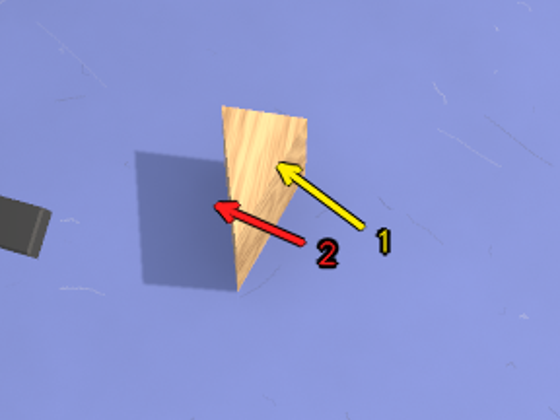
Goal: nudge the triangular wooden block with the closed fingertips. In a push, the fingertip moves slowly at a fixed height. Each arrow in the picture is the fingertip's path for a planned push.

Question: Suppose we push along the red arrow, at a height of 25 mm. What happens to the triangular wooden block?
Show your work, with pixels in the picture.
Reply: The push goes from [301, 242] to [218, 206].
In the picture, it goes mostly left.
The center of mass is at [255, 181]. Projected to the push's height, it's at [255, 174].
The push's line passes below the center of mass.
Pushing left, below the center of mass, turns it clockwise.
Answer: It slides, and turns clockwise by about 45° (seen from above).
